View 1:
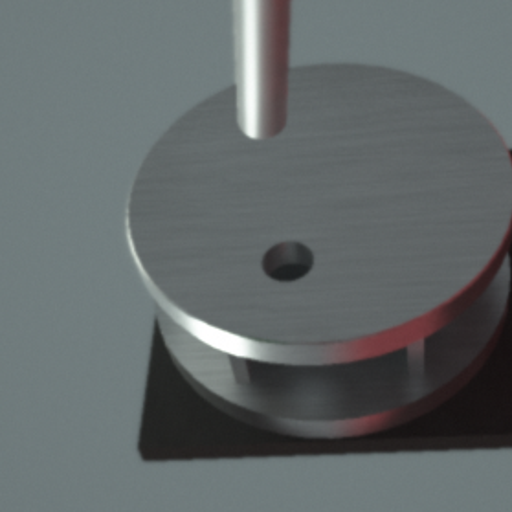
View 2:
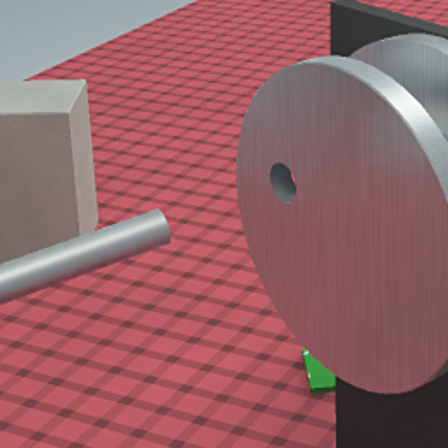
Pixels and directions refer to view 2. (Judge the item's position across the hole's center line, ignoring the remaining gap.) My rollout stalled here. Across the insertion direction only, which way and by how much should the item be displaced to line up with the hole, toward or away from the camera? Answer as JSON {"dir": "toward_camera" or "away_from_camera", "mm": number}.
{"dir": "away_from_camera", "mm": 1.3}
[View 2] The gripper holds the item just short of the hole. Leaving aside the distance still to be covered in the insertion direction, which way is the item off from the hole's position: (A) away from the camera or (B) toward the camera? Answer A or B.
B
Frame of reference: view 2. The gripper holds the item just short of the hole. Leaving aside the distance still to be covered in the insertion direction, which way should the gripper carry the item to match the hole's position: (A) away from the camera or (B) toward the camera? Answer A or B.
A
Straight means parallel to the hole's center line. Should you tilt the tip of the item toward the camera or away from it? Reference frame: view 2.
away
